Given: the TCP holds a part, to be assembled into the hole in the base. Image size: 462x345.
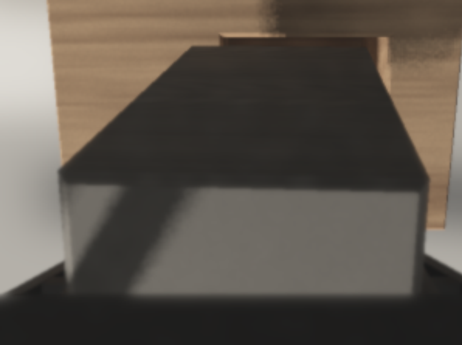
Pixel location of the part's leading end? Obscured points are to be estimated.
(277, 129)
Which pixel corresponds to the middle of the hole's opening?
(304, 118)
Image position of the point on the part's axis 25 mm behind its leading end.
(272, 158)
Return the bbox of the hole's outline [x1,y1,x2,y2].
[223, 37, 389, 193]
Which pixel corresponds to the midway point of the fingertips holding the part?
(251, 264)
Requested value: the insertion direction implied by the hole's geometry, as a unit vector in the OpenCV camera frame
[0.00, -0.36, 0.93]
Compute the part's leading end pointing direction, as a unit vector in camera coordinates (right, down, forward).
[0.07, -0.32, 0.94]
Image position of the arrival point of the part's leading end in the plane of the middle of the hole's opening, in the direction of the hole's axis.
(276, 118)
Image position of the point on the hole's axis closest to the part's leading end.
(307, 130)
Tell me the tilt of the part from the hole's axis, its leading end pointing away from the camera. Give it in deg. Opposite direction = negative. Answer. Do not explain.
3.0
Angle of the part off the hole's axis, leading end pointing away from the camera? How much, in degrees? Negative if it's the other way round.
3.0
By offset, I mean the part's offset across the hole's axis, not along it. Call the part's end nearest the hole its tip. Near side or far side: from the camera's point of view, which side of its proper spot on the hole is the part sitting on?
Near side
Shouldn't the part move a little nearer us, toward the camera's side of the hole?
No
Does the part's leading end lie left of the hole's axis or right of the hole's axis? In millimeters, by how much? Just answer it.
7 mm left
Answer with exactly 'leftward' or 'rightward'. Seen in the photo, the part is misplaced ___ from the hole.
leftward
